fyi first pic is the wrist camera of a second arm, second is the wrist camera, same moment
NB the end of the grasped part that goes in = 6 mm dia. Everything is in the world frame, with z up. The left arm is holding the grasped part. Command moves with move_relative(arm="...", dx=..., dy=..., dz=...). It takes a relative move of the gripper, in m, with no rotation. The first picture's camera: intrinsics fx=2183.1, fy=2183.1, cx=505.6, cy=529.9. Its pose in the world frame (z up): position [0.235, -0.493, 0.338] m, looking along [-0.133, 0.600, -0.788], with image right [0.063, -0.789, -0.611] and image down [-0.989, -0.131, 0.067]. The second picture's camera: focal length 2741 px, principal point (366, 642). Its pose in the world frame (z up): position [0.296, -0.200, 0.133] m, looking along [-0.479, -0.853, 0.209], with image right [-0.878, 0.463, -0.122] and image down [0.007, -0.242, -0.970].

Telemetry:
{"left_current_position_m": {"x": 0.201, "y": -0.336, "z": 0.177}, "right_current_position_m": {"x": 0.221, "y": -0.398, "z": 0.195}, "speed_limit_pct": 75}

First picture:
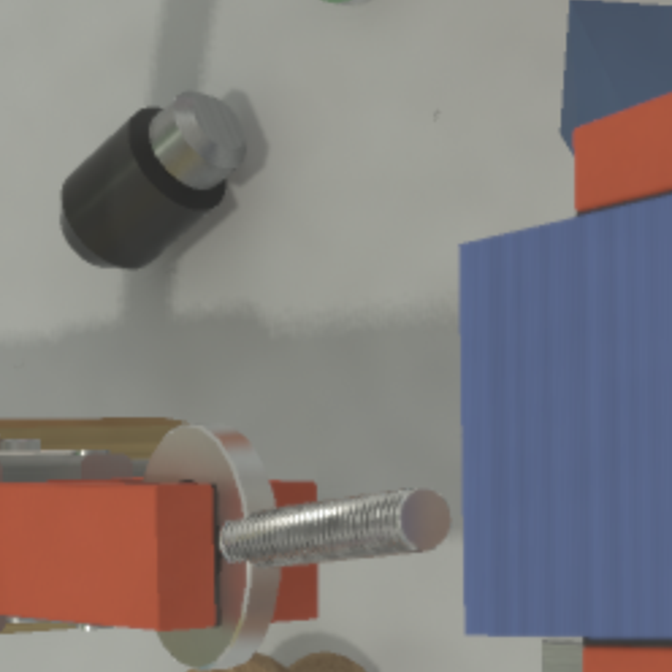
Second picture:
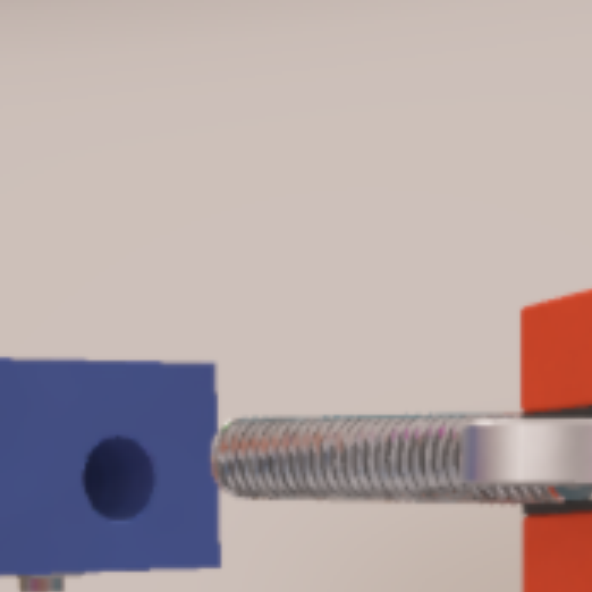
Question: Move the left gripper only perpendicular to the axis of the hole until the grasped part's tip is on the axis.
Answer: move_relative(arm="left", dx=-0.001, dy=0.000, dz=-0.001)
